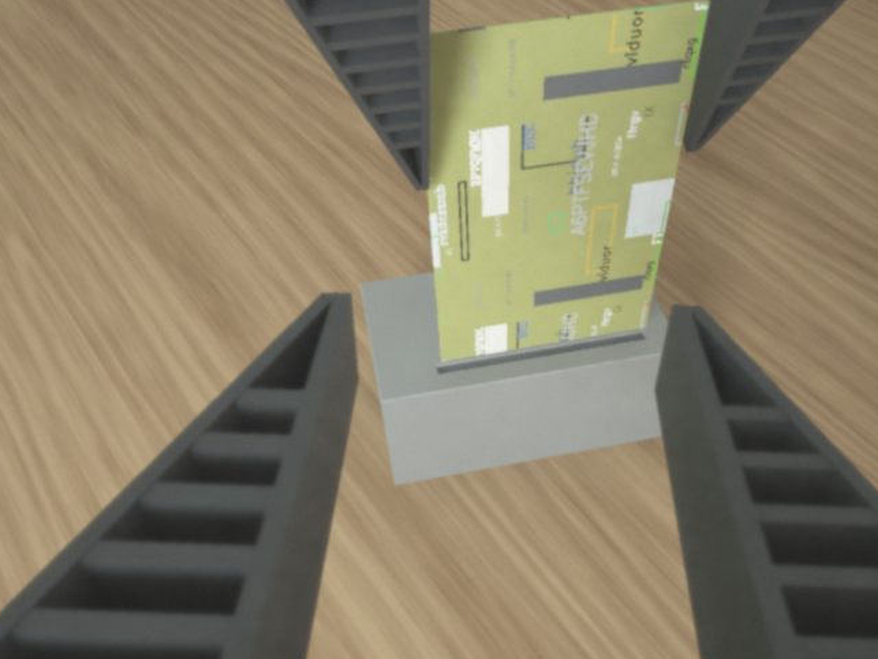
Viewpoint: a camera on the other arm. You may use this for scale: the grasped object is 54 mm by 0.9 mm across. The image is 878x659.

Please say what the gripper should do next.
It's lined up and straight, so guide it straight in.
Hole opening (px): [542, 351]
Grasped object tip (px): [544, 343]
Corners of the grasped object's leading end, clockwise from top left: [446, 358], [639, 326], [640, 328], [446, 361]
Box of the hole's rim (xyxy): [437, 331, 645, 372]
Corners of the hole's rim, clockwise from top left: [437, 365], [643, 331], [645, 337], [438, 372]
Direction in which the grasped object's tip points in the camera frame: [0.01, 0.62, 0.78]
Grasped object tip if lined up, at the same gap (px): [543, 342]
